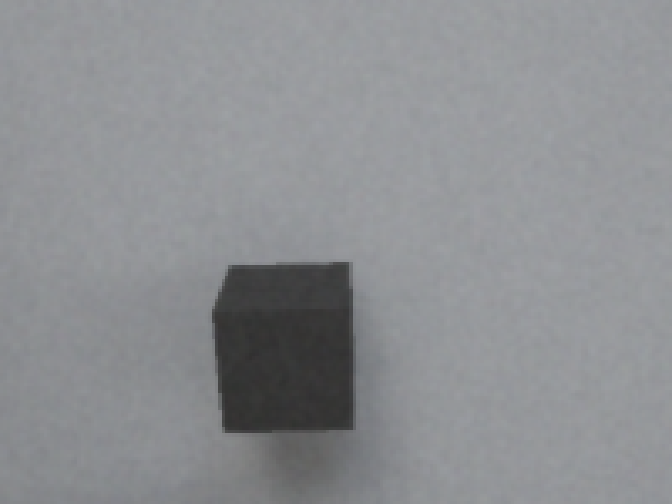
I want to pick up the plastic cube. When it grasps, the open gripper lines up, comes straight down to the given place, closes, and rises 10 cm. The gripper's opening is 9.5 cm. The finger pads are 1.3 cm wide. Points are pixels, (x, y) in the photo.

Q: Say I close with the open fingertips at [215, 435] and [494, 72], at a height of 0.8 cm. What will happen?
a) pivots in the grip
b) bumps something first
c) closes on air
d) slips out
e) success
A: e
